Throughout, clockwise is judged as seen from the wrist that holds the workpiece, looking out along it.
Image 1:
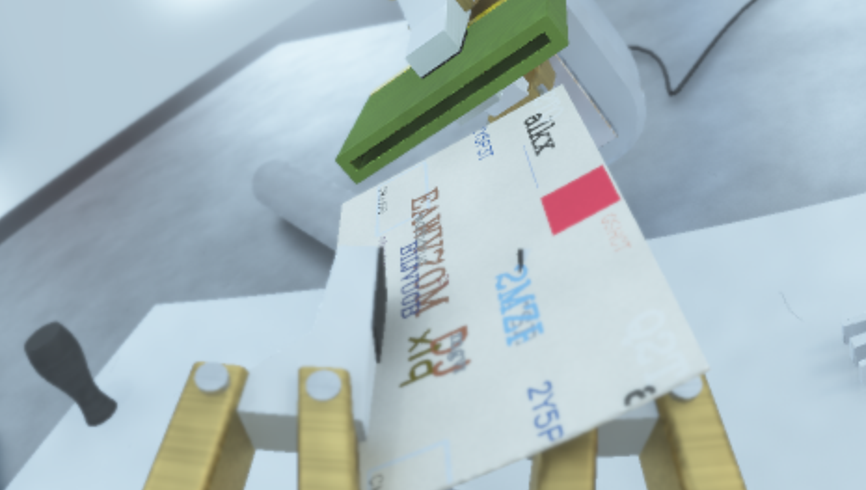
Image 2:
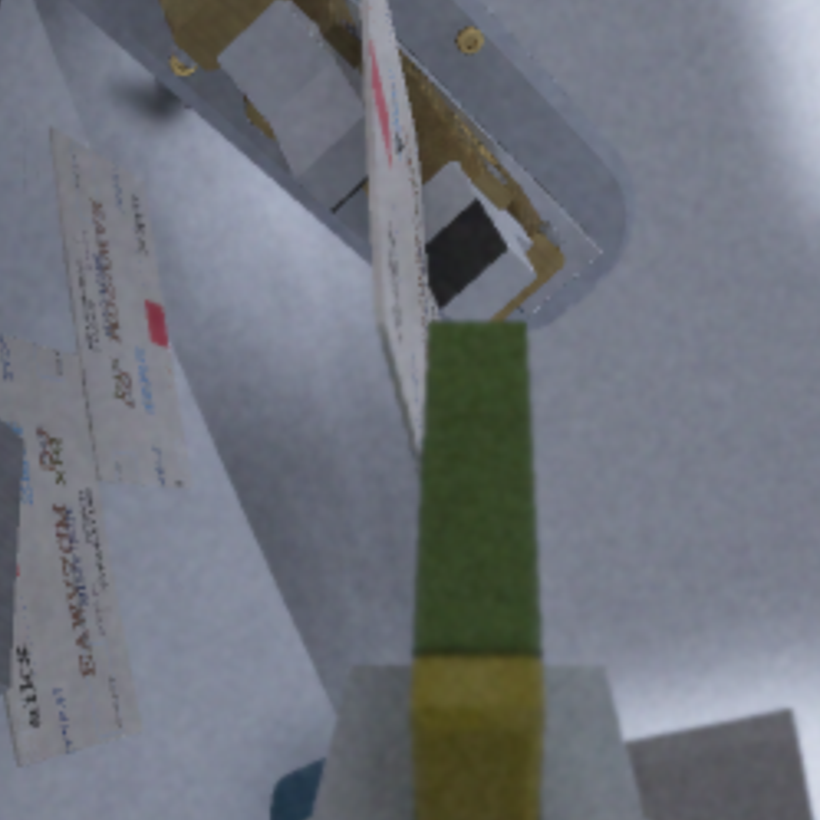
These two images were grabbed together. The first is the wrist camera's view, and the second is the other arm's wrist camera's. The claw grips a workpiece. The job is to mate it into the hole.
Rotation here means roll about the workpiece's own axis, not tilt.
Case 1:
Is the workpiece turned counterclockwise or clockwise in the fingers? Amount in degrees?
Counterclockwise, 30.4 degrees
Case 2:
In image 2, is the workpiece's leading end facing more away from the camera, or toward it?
Toward
